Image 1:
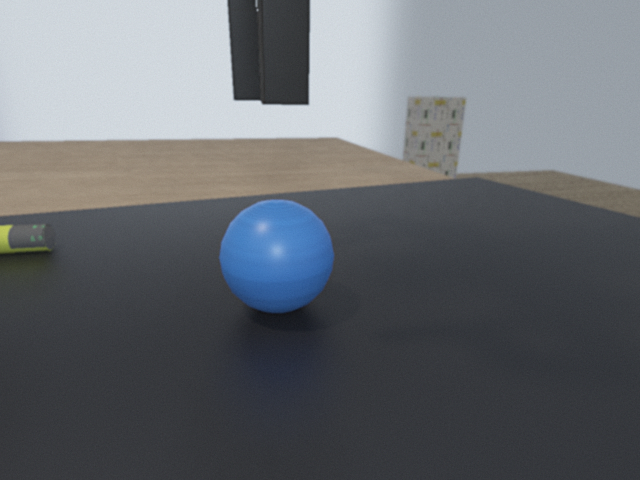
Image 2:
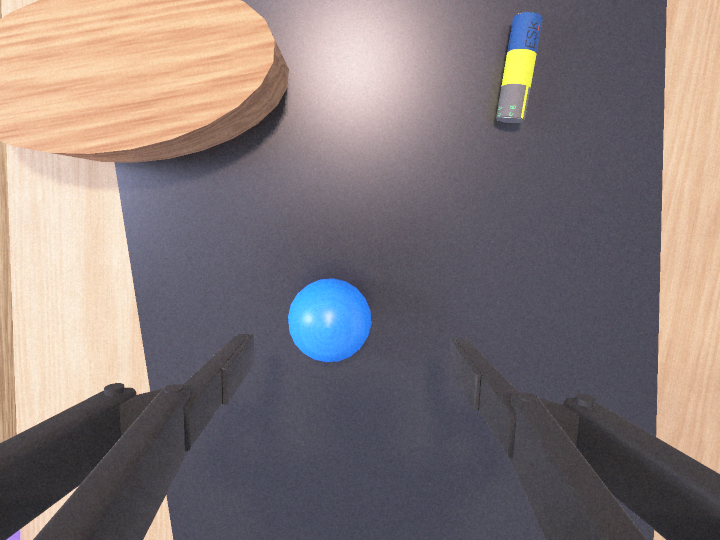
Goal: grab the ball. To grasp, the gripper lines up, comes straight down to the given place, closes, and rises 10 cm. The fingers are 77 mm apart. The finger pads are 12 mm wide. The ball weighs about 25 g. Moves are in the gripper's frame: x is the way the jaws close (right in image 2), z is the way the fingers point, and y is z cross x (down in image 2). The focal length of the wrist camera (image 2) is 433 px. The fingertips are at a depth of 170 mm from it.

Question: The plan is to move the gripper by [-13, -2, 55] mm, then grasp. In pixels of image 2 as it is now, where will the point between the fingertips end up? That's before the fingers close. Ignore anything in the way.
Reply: [328, 311]

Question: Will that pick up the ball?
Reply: Yes.
